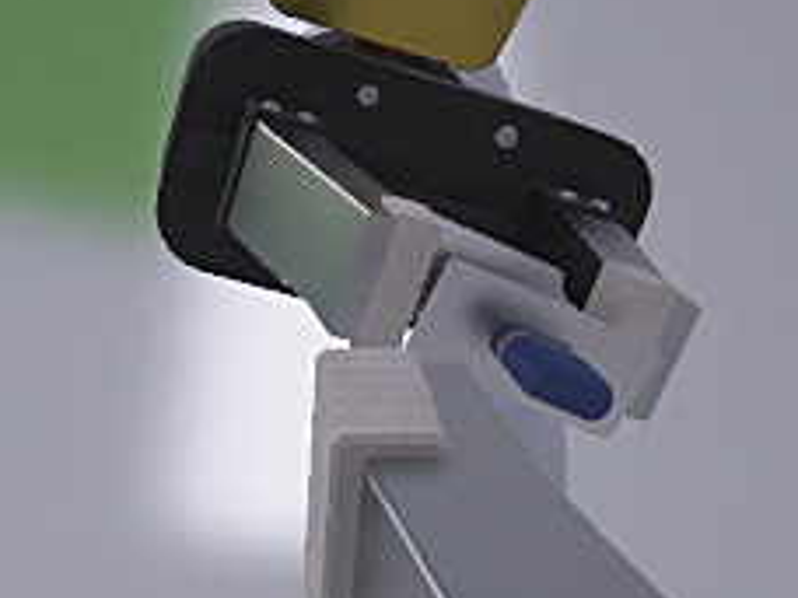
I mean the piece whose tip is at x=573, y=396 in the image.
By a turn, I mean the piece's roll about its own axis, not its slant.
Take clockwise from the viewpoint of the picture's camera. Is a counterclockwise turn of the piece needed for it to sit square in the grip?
Yes
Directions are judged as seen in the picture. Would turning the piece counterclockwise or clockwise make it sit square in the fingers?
Counterclockwise
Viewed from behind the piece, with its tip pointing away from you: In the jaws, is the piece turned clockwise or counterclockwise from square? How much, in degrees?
Counterclockwise, 7.4°
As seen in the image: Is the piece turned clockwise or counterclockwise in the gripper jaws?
Clockwise
